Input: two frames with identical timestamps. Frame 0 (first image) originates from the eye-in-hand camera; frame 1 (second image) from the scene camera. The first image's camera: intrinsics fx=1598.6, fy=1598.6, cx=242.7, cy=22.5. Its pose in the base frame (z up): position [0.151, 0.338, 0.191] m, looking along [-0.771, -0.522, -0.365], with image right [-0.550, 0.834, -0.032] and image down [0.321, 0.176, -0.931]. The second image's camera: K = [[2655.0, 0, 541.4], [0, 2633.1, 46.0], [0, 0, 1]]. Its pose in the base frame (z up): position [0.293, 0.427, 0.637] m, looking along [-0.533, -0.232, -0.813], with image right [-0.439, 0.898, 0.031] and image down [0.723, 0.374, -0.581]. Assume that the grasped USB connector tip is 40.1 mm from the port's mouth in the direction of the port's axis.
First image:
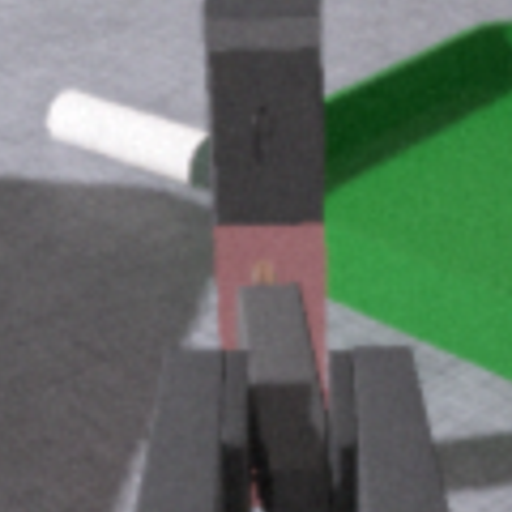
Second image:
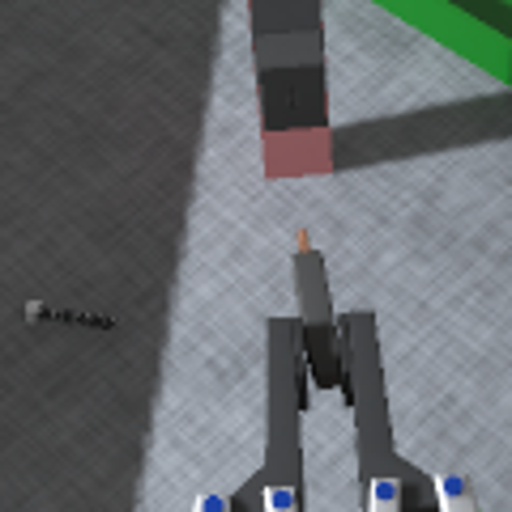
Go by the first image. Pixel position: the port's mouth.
(264, 135)
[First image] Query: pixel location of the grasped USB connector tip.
(263, 290)
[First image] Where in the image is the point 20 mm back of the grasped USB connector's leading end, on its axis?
(280, 386)
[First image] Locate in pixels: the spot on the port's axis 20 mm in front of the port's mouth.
(265, 201)
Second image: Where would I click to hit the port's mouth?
(292, 97)
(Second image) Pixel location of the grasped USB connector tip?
(302, 237)
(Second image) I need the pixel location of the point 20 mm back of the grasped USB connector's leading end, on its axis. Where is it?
(315, 308)
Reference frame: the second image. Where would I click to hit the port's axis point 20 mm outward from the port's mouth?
(298, 165)
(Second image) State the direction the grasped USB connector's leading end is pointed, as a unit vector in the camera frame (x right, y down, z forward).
[-0.21, -0.80, 0.57]
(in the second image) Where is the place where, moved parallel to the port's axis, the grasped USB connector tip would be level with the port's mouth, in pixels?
(290, 100)
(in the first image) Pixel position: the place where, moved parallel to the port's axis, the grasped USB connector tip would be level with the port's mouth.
(261, 143)
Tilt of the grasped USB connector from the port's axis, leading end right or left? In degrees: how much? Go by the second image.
4.8 degrees left
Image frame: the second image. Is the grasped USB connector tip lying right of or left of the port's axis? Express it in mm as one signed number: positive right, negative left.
-0.4
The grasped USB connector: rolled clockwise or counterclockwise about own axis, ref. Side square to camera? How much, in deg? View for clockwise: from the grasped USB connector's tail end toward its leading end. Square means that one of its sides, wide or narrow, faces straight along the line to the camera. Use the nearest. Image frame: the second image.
Hard to tell from this view: probably between 24.0 degrees clockwise and 29.0 degrees counterclockwise. A closer look or another angle would help.
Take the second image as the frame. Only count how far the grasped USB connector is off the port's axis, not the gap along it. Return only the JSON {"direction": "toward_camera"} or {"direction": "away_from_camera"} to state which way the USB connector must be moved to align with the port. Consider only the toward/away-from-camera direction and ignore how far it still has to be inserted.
{"direction": "toward_camera"}
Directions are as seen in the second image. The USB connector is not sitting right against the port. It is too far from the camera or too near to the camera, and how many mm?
Too far from the camera, by 1.2 mm.
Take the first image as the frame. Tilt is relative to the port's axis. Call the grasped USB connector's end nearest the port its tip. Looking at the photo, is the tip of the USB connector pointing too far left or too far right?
It's pointing too far left.
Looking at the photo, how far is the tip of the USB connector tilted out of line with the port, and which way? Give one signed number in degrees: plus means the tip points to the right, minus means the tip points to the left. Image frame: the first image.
-4.8°
